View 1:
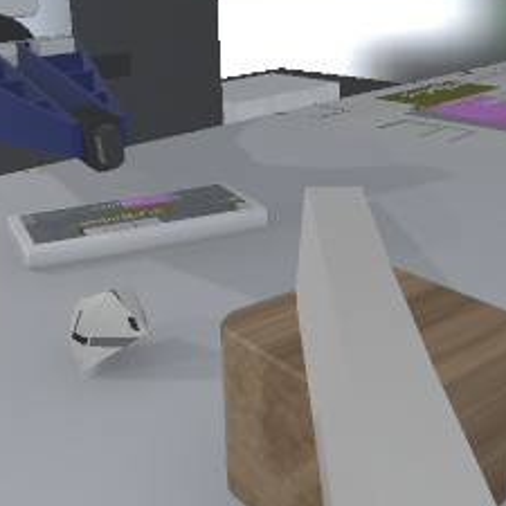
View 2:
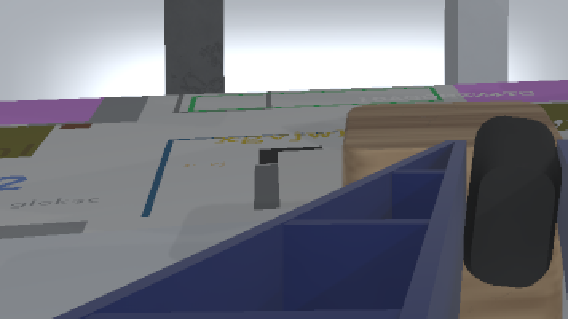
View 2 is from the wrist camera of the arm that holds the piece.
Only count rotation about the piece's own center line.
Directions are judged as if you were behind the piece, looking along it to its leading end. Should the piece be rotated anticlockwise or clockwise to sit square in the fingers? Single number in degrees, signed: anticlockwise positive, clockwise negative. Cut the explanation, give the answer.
7
